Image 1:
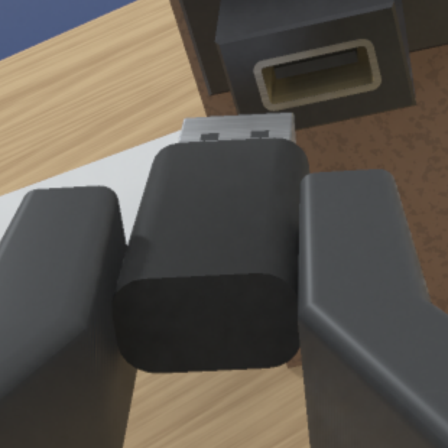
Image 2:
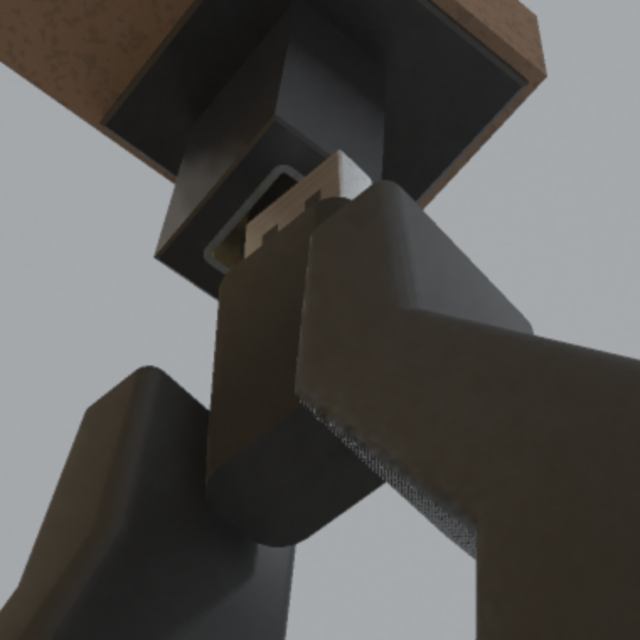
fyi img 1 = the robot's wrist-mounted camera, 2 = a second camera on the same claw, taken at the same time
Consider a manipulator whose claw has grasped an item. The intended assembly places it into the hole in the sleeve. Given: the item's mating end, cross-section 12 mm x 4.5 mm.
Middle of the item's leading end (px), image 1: [240, 133]
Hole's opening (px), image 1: [317, 75]
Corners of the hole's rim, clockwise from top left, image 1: [260, 67], [365, 44], [374, 82], [270, 104]
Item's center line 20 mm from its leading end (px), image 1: [226, 216]
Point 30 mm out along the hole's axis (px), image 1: [318, 211]
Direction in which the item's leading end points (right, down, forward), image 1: [-0.01, -0.51, 0.86]
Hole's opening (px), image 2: [265, 227]
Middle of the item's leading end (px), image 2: [308, 202]
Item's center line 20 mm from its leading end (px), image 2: [309, 320]
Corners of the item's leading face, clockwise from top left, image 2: [245, 224], [339, 147], [372, 180], [278, 255]
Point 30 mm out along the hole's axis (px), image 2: [235, 392]
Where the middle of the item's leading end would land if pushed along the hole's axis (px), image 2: [314, 161]
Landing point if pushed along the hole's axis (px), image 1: [244, 96]

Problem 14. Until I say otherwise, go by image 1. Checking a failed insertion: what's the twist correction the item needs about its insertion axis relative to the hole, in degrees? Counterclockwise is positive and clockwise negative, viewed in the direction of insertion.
10°

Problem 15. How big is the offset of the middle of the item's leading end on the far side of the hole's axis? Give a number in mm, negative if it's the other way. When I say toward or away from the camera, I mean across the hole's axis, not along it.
3.2

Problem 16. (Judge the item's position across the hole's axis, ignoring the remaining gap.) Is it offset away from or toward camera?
Away

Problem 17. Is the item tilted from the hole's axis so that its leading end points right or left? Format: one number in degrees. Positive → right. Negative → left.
2

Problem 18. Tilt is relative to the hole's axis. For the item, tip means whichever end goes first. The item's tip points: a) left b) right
b

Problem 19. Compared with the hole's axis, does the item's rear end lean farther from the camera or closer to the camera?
Closer

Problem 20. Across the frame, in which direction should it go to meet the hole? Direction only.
right

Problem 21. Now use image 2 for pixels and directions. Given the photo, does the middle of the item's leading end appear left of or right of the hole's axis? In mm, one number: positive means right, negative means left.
3.7

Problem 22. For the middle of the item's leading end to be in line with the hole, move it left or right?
Left
